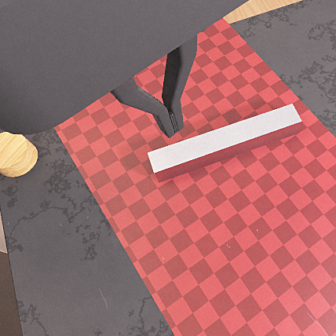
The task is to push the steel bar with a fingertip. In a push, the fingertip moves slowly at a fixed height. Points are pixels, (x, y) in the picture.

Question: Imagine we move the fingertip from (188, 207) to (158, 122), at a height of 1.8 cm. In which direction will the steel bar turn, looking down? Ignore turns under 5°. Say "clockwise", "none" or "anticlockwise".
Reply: clockwise
